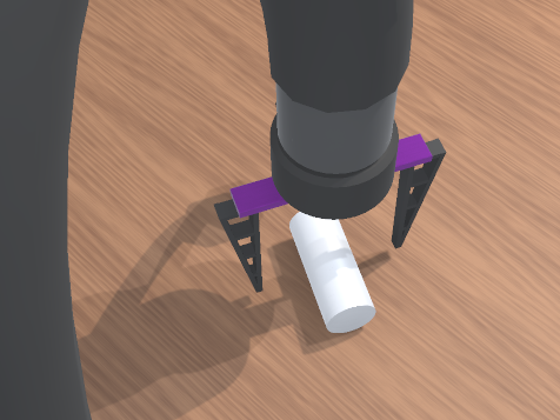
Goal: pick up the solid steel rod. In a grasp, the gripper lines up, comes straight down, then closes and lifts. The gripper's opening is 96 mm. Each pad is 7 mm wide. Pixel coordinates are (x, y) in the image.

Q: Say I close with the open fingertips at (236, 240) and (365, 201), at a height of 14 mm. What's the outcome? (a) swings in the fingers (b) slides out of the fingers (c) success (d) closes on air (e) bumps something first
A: b
